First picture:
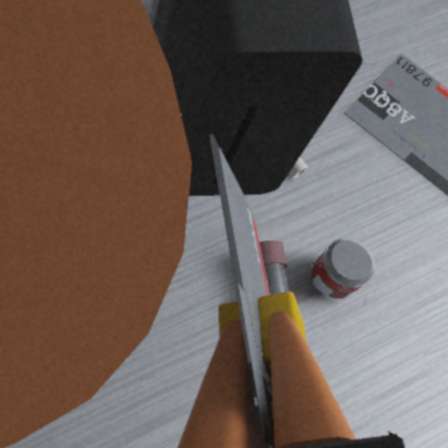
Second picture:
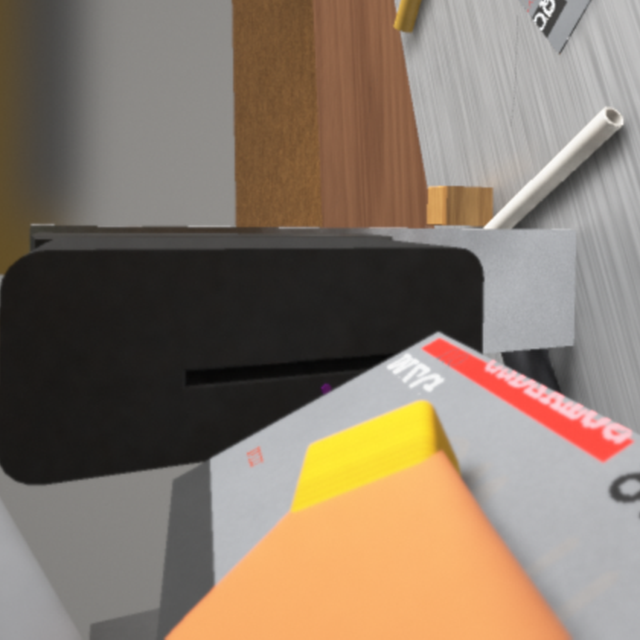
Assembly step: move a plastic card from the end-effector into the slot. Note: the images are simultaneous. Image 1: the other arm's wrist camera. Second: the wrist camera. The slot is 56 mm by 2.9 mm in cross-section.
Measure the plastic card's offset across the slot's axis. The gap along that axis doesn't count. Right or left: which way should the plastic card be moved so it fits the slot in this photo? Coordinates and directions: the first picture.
right

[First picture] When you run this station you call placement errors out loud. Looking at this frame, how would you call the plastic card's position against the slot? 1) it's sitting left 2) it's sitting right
1

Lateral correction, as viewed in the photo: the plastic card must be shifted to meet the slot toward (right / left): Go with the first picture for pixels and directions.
Right

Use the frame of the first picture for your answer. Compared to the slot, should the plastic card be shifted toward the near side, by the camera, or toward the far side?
Toward the far side, 7.2 mm.

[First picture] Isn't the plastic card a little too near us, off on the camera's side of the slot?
Yes

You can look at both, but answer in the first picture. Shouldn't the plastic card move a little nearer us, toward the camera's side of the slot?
No

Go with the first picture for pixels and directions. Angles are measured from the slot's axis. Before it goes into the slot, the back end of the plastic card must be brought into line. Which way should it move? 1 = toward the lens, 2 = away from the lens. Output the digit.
2

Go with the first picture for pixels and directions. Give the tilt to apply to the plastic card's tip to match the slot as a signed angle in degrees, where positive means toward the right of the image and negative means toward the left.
+2°

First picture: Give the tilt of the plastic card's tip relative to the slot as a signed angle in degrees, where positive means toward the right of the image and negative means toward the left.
-2°

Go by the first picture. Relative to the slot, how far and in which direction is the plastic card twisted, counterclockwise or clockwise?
It's twisted 26° counterclockwise.

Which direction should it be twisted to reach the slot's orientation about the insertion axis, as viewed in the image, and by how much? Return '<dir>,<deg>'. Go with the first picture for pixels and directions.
clockwise,26
